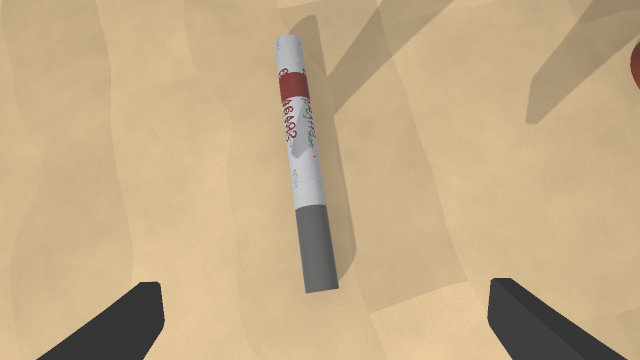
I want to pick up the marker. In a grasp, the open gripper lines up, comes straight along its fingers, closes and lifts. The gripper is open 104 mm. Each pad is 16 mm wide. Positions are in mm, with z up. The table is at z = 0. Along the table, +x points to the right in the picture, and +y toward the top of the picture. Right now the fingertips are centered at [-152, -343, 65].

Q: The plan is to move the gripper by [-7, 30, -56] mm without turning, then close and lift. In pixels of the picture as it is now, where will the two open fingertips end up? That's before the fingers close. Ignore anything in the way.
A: [204, 235] and [416, 232]

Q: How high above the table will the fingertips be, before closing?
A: 9 mm

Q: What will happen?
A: It's held firmly, and lifts cleanly.

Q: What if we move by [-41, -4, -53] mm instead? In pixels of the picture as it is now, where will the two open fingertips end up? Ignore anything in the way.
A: [122, 307] and [349, 305]

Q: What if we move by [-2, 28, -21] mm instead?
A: [190, 226] and [450, 223]

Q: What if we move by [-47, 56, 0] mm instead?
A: [55, 142] and [337, 138]
